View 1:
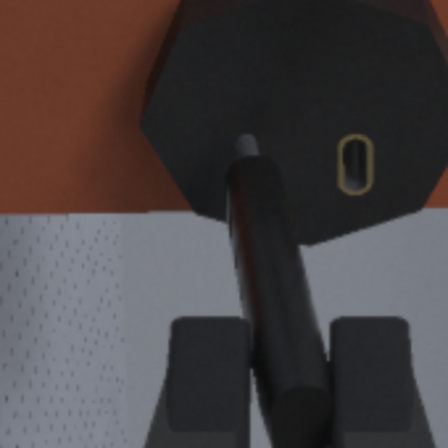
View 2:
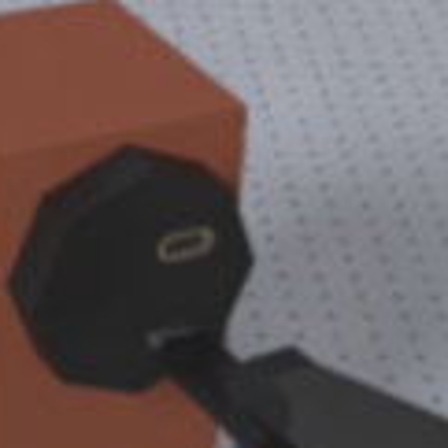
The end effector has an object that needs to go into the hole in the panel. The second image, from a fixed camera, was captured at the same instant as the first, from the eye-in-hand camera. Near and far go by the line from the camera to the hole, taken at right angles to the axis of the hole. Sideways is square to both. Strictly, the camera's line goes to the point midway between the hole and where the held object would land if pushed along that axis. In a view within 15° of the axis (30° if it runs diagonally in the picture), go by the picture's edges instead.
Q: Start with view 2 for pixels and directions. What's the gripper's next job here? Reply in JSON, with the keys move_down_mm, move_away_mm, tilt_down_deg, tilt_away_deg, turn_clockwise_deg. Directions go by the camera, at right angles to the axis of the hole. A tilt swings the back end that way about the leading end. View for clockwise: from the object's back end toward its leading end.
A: {"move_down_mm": -13.1, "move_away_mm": -7.0, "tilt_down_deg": 0, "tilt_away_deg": 12, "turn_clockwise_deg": -1}
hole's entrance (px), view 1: (355, 165)
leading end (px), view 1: (246, 161)
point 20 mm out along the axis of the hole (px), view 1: (362, 277)
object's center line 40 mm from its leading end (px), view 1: (292, 380)
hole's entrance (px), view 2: (186, 244)
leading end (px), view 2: (169, 335)
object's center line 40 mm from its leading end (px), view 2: (271, 432)
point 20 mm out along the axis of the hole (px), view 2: (250, 302)
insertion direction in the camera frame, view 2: [-0.55, -0.59, 0.59]
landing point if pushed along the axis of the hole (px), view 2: (156, 323)
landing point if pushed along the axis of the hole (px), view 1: (247, 138)
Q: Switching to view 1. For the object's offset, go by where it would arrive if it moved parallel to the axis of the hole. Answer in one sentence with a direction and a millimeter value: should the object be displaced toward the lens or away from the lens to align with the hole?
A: It should be displaced 4.5 mm away from the lens.
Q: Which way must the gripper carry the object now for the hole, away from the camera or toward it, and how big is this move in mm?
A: Away from the camera, 4.5 mm.
